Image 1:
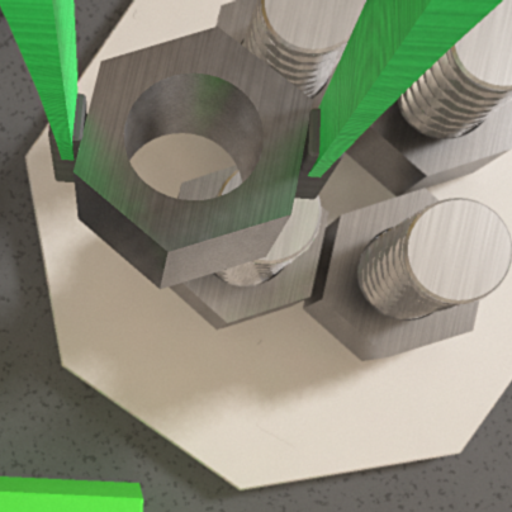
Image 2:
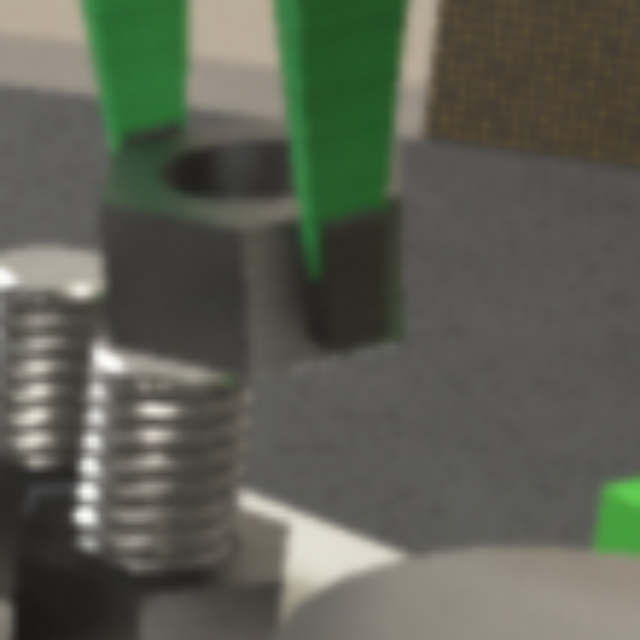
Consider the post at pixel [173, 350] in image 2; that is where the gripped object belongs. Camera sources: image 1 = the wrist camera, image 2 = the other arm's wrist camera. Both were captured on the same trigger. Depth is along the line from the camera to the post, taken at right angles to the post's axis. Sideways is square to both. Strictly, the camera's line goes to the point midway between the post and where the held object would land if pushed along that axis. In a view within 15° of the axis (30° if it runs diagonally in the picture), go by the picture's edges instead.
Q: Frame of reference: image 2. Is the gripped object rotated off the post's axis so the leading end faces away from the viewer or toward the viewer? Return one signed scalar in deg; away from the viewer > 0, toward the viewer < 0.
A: 6

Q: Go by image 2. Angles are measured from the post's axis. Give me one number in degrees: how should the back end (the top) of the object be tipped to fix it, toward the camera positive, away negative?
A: -6°

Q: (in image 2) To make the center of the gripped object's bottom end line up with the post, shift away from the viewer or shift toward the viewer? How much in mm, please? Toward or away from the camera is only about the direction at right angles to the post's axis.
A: 16.4 mm away

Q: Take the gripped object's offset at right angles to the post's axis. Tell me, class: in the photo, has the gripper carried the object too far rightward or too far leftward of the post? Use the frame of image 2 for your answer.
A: It has carried it too far rightward.

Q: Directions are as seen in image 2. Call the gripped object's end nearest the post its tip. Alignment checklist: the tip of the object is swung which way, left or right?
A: right
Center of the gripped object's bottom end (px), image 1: (181, 188)
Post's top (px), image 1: (268, 210)
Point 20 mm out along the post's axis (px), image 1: (290, 184)
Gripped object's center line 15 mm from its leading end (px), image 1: (190, 151)
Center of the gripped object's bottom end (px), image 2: (260, 313)
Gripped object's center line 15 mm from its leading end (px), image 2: (255, 208)
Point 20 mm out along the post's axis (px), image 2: (185, 214)
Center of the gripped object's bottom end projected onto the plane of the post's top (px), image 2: (251, 395)
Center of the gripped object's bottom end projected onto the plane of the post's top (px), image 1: (177, 203)

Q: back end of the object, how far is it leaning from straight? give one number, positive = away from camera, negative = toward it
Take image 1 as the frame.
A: +9°

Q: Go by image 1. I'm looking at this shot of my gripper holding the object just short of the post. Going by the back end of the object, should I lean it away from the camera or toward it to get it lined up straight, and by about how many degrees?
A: Toward the camera, 9°
